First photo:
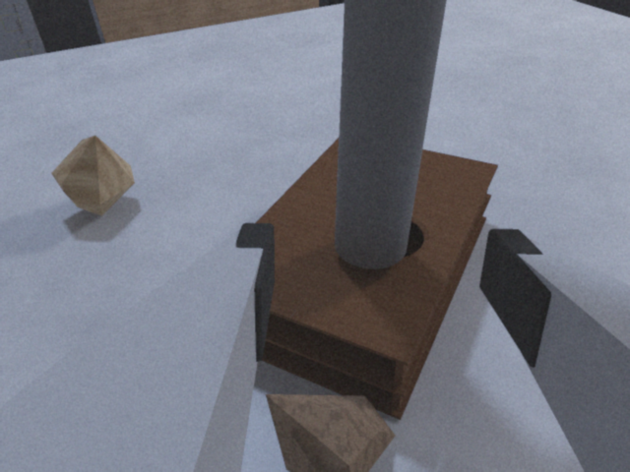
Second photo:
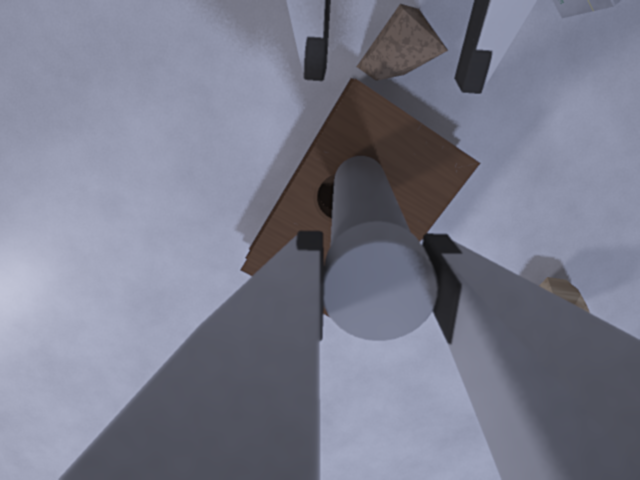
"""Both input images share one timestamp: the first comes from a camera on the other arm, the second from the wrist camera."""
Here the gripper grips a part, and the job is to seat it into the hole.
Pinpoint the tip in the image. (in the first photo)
(369, 248)
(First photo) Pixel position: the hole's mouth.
(389, 234)
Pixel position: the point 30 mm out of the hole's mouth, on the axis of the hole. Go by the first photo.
(393, 174)
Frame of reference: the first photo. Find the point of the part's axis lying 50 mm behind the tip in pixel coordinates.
(381, 137)
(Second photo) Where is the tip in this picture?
(359, 180)
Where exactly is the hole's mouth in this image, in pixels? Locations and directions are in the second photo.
(341, 197)
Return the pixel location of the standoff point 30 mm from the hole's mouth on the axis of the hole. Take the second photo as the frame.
(344, 214)
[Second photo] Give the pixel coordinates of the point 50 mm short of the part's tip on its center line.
(364, 206)
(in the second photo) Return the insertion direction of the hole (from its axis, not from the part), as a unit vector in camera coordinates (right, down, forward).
[0.00, -0.38, 0.92]
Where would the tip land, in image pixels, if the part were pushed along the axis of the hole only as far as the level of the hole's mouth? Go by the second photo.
(359, 179)
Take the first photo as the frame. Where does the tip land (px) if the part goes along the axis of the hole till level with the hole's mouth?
(369, 253)
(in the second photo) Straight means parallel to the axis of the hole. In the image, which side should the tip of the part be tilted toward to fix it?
Left
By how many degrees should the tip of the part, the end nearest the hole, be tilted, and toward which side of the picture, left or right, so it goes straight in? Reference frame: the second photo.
3° to the left
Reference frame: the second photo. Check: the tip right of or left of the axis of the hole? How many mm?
Right, 13 mm
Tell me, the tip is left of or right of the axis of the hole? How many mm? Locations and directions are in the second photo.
Right, 13 mm
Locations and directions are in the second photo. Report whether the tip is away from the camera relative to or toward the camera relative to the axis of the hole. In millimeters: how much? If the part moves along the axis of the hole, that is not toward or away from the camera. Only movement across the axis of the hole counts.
Toward, 8 mm
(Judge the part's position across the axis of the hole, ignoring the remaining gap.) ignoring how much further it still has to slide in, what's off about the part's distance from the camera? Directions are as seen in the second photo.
it's too close
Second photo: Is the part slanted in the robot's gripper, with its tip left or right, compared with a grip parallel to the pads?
Right
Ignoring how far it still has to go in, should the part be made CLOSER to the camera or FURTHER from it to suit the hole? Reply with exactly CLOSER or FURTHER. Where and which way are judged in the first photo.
FURTHER
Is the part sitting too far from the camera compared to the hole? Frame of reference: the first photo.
No
